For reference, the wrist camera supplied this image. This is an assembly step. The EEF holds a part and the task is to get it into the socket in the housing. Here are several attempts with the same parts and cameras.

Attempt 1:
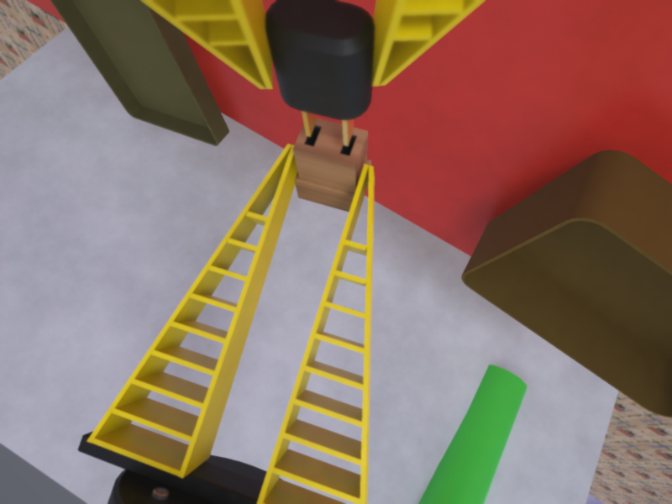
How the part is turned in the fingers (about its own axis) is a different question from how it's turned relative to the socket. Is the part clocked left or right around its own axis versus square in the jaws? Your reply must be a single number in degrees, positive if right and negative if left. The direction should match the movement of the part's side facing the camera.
-20
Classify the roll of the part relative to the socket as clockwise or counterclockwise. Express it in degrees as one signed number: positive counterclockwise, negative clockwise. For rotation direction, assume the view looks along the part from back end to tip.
1
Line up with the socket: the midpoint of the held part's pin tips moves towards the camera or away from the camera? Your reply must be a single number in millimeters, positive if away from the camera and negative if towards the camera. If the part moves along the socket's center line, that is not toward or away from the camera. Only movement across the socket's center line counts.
1.9
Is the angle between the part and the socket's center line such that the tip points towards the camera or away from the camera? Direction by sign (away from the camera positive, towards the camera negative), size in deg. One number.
1
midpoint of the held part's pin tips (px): (329, 133)
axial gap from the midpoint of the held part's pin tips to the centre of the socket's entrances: 6.4 mm

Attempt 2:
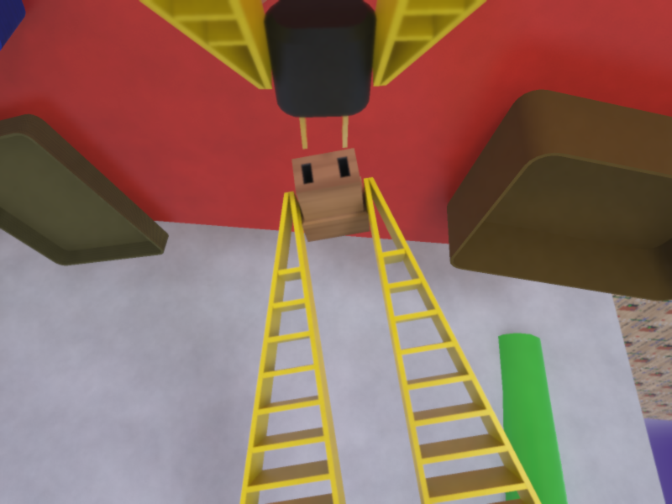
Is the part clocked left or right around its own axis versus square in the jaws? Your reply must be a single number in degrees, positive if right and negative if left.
0
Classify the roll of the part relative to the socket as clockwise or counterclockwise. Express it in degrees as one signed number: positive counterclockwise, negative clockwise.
-6
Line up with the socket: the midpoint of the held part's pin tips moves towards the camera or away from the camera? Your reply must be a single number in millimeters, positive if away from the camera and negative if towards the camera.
-2.9
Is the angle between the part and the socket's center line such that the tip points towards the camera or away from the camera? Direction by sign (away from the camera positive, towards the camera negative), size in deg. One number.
2
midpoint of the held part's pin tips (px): (324, 140)
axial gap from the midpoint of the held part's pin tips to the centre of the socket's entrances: 11.8 mm

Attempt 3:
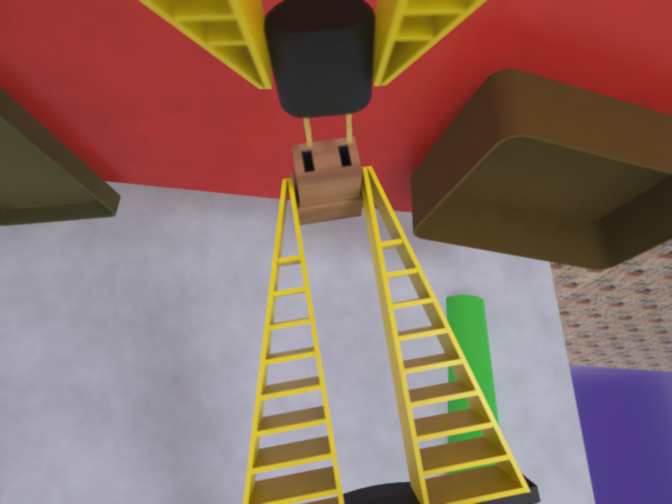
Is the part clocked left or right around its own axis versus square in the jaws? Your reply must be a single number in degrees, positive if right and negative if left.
2
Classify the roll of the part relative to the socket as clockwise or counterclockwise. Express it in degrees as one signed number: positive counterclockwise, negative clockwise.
-5
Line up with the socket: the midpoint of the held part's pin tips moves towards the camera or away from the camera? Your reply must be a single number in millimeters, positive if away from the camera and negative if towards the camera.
-2.4
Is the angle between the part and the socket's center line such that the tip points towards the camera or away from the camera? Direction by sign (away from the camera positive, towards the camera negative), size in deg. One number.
-3
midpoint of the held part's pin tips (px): (329, 137)
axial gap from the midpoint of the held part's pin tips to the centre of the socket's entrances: 9.1 mm

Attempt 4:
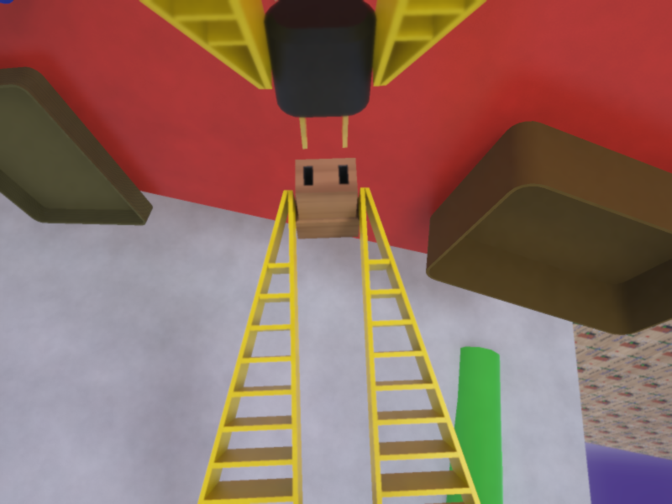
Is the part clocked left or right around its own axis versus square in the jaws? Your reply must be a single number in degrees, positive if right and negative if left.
0
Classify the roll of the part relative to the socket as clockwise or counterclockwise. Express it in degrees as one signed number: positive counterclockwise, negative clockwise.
0
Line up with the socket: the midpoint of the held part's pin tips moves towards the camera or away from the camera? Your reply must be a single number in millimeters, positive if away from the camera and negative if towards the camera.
0.0
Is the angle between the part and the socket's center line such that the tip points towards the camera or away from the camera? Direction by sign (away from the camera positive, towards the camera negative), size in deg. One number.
0
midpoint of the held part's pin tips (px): (324, 140)
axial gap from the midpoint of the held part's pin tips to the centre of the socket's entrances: 19.6 mm

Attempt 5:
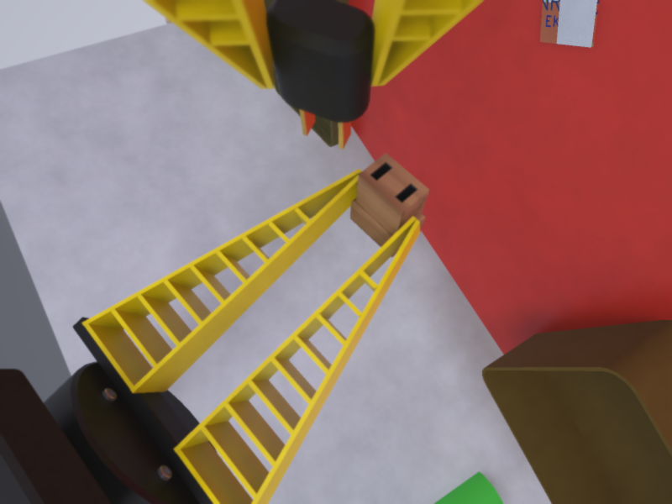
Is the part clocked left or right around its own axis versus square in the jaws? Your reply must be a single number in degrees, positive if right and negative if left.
-26
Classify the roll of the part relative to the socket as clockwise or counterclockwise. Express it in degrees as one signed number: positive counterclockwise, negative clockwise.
23
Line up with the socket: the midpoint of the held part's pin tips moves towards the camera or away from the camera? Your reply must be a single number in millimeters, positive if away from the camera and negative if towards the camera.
-1.8
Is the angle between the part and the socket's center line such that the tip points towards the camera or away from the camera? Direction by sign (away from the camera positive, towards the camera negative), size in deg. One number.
4
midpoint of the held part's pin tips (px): (327, 135)
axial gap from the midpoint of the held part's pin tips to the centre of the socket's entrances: 21.5 mm

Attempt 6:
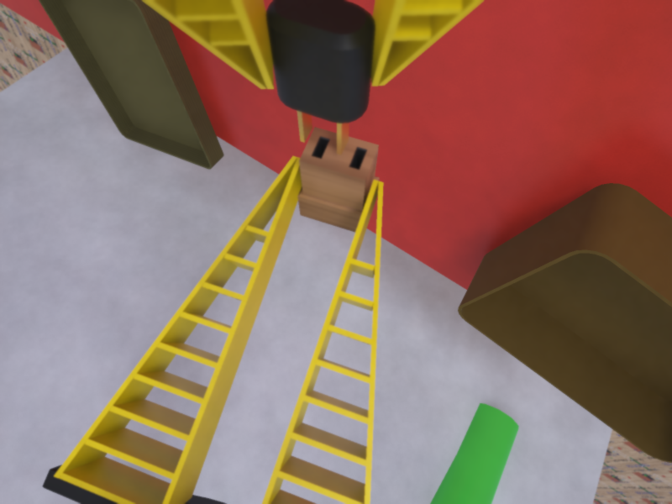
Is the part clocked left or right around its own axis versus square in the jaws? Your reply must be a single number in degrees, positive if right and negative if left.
-25
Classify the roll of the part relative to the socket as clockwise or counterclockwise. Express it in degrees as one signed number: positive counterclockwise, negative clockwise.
-3
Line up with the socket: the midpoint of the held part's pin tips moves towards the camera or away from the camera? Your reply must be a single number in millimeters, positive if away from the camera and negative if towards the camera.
-3.9
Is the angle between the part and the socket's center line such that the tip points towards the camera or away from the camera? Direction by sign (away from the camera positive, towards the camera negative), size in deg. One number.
0
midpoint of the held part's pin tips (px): (324, 141)
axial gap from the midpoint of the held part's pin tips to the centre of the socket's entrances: 0.9 mm

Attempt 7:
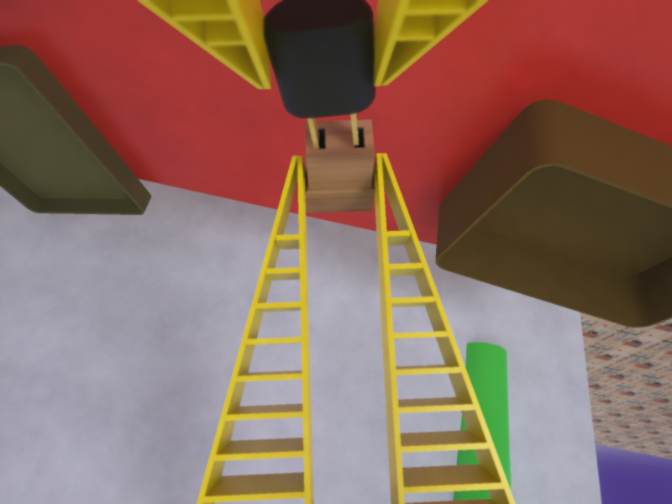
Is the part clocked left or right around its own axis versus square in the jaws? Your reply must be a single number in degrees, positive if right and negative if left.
0
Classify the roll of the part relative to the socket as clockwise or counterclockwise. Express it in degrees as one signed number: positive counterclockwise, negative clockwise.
0
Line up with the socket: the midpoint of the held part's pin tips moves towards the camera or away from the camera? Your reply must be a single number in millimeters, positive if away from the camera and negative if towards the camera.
1.6
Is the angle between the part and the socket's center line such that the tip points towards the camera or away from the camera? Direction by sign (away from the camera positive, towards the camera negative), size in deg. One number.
1
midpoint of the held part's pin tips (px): (336, 139)
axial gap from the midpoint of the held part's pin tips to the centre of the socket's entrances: 1.2 mm

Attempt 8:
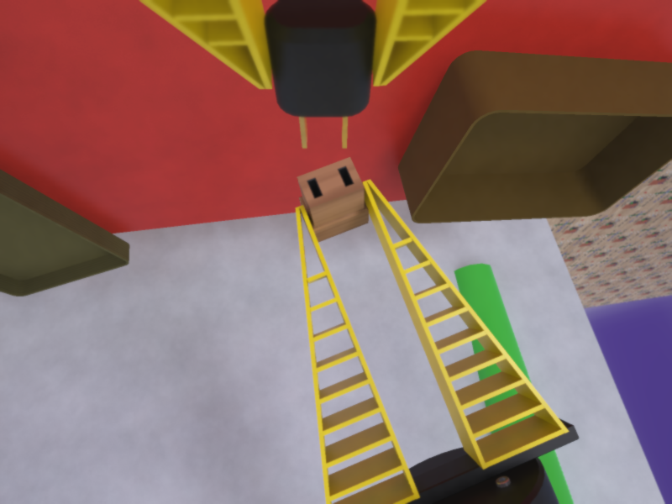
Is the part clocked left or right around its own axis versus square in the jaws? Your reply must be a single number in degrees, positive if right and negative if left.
-2
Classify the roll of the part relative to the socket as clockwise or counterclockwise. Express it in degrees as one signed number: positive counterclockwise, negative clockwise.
-22
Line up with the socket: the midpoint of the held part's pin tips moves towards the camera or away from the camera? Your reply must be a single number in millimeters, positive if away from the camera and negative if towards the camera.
0.3
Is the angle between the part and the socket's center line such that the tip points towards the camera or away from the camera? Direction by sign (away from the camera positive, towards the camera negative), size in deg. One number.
-5
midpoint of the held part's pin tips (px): (324, 140)
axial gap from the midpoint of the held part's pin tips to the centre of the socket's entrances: 29.6 mm
